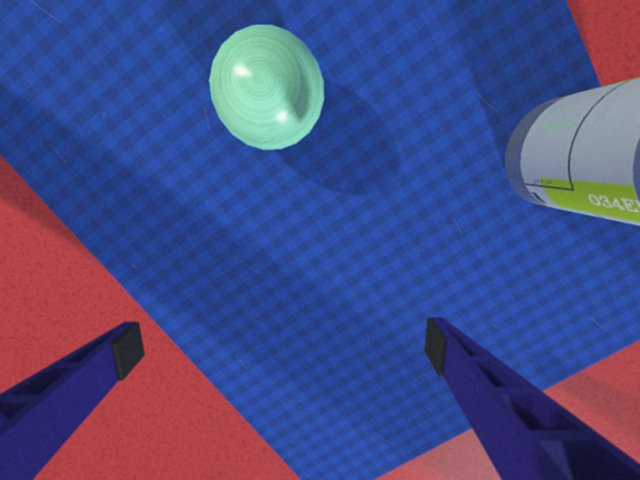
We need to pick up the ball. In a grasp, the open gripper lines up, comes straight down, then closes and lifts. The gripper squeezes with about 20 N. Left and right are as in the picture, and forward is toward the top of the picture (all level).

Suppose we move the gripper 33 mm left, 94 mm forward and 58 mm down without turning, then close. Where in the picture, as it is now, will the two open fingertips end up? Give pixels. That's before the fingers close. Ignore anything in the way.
[110, 94] and [332, 92]

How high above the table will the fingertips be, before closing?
32 mm

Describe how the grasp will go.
It's held firmly, and lifts cleanly.
